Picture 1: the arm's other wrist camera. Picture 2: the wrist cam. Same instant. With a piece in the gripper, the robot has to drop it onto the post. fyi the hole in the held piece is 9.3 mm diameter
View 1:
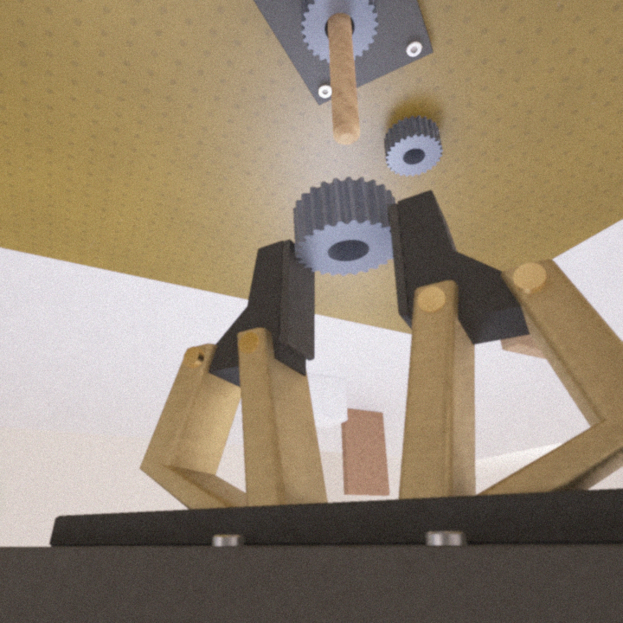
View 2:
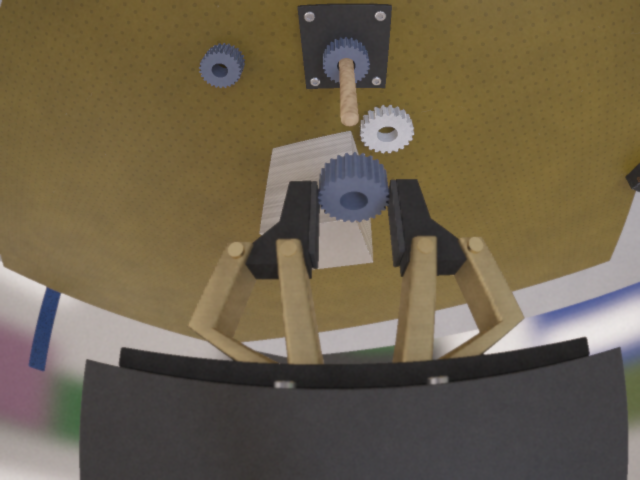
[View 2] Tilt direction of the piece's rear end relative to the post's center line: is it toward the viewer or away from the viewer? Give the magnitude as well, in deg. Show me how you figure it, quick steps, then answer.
Leading end at (353, 177)
10 mm back along its center line: (353, 199)
If it were straight, that would be at (354, 200)
The difference has a component of 1.4 px toward the viewer
At about 1.82 px/mm, that's 1.4 / 1.82 = 0.8 mm
Its rear end leans asin(0.8 / 10) = 5° that way, so its leading end points away from the viewer
So: 5° toward
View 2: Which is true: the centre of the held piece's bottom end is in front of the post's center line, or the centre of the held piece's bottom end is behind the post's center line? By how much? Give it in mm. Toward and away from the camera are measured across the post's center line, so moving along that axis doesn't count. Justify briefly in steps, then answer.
View 2: leading end at (353, 177), post at (349, 122)
View 1: leading end at (344, 210), post at (346, 138)
Let g be the gap along the axis, d the offset away from view 2's camera, and s the offset to the right in view 2
s ≈ 0.1 mm
In view 2 it looks 19.4 mm out along the axis: 0.63 g + 0.78 d = 19.4
In view 1 it looks 15.2 mm out along the axis: 0.68 g - 0.67 d + 0.3 s = 15.2
Solving: g = 26.1 mm, d = 3.8 mm
So: 3.8 mm behind
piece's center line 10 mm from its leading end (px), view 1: (348, 248)
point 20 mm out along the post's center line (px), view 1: (350, 199)
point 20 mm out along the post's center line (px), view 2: (351, 157)
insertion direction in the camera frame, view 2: [0.01, -0.87, 0.49]
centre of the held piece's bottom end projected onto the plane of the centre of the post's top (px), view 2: (350, 129)
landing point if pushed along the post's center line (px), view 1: (339, 128)
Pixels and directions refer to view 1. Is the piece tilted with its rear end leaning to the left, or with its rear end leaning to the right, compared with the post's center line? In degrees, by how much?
2° right
